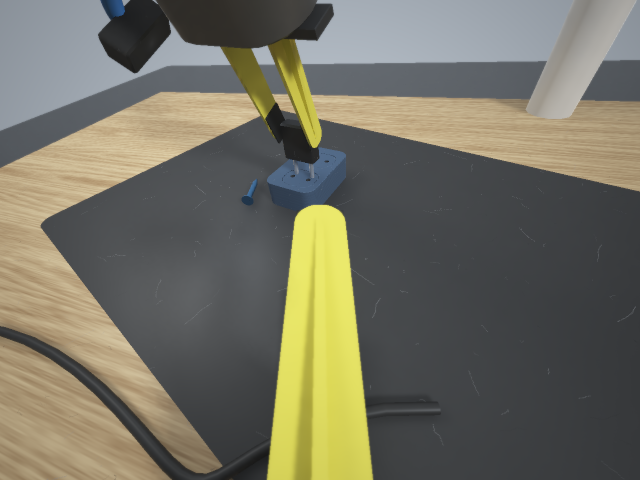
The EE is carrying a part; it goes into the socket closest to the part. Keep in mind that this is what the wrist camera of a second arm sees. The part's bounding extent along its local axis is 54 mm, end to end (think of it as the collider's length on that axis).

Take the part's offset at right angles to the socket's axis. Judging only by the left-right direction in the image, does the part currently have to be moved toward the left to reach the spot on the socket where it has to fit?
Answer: Yes
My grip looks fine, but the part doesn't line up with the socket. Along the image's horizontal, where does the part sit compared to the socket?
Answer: To the right of it.
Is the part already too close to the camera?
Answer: No
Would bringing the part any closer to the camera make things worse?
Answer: No
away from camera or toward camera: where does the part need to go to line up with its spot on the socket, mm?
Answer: toward camera, 3.3 mm
